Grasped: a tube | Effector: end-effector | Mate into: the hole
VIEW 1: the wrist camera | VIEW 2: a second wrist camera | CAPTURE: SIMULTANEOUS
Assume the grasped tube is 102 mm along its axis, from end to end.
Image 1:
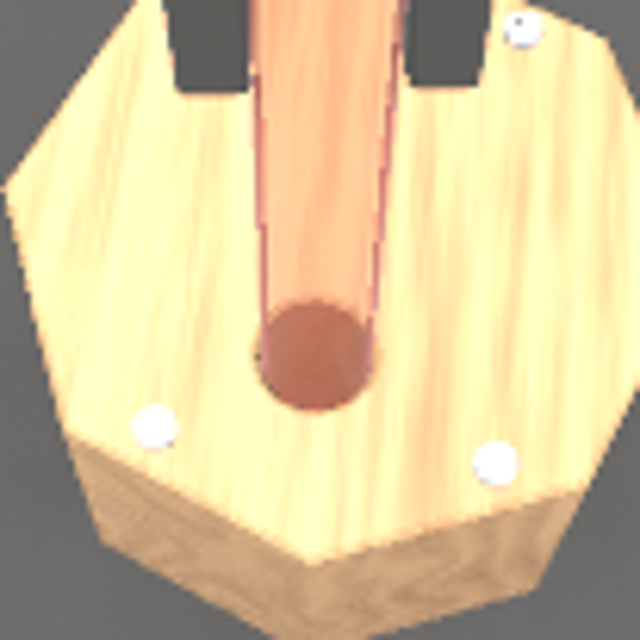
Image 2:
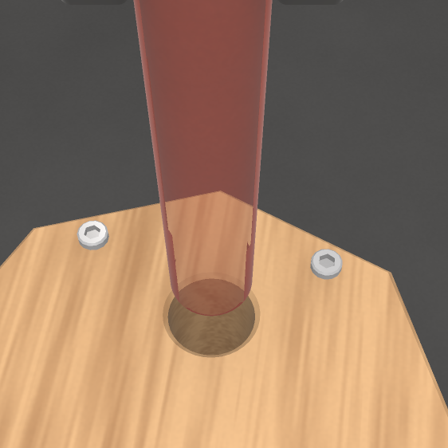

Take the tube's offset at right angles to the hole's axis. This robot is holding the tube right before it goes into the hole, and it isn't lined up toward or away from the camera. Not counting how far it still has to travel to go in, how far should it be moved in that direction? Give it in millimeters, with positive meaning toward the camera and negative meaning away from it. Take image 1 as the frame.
-3.1 mm
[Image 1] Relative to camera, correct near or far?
Far
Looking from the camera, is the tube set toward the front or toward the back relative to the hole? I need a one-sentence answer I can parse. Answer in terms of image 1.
It is set toward the front.
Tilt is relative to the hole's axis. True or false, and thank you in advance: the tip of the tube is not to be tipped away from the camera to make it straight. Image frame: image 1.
False
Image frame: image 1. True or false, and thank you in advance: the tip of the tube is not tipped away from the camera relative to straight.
True
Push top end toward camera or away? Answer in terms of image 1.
toward
